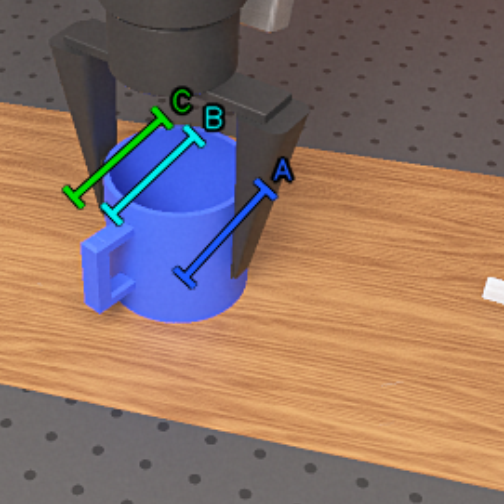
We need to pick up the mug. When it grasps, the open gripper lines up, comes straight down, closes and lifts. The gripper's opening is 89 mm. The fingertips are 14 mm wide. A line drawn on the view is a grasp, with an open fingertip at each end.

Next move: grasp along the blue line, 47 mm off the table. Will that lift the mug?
No
